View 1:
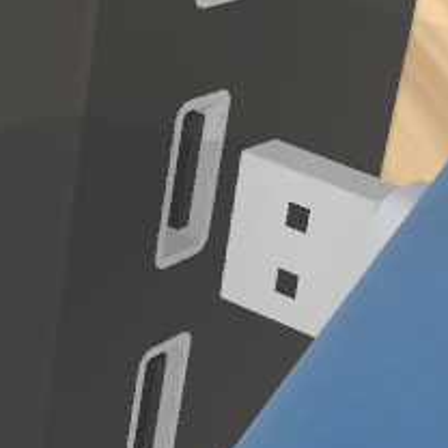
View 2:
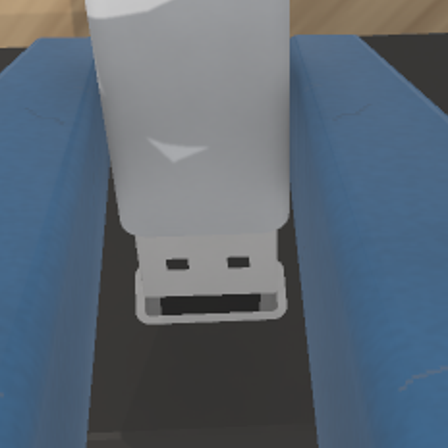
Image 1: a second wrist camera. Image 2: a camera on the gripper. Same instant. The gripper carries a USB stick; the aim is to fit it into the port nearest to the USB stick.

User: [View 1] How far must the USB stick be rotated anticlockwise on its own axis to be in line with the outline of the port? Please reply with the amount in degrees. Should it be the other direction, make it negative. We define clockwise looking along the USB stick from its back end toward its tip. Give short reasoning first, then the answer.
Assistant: Across its tip, its midline runs from [235, 289] to [257, 143]
Matched to the port, that would run from [236, 288] to [256, 143]
So it's rolled about 2° clockwise
Answer: +2
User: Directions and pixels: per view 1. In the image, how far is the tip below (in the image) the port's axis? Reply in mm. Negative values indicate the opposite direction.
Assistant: +1.0
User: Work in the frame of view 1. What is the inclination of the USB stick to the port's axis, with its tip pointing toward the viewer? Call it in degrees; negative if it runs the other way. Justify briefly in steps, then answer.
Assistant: Tip at [246, 217]
10 mm back along its center line: [358, 262]
If it were straight, that would be at [357, 267]
The difference has a component of 1.2 px toward the viewer
At about 5.66 px/mm, that's 1.2 / 5.66 = 0.2 mm
Its back end leans asin(0.2 / 10) = 1° that way, so its tip points away from the viewer
Answer: -1
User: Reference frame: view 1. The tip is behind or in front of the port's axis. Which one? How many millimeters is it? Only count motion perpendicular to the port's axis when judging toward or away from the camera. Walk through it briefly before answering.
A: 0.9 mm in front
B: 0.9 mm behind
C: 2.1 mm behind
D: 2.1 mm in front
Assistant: View 1: tip at [246, 217], port at [192, 179]
View 2: tip at [210, 274], port at [210, 290]
Let g be the gap along the axis, d the offset away from view 1's camera, and s the offset downward in view 1
s ≈ 1.0 mm
In view 1 it looks 4.7 mm out along the axis: 0.86 g + 0.51 d = 4.7
In view 2 it looks 1.4 mm out along the axis: 0.51 g + 0.78 d - 0.38 s = 1.4
Solving: g = 6.7 mm, d = -2.1 mm
Answer: D
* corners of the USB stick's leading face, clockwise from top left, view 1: [239, 149], [274, 137], [252, 281], [217, 297]
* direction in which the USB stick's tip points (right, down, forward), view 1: [-0.88, -0.34, 0.34]
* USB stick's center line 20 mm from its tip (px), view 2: [200, 146]
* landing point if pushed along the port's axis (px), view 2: [210, 311]
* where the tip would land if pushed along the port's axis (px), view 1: [174, 185]
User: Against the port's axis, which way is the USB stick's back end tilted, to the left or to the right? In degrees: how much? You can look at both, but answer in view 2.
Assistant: left, 2°
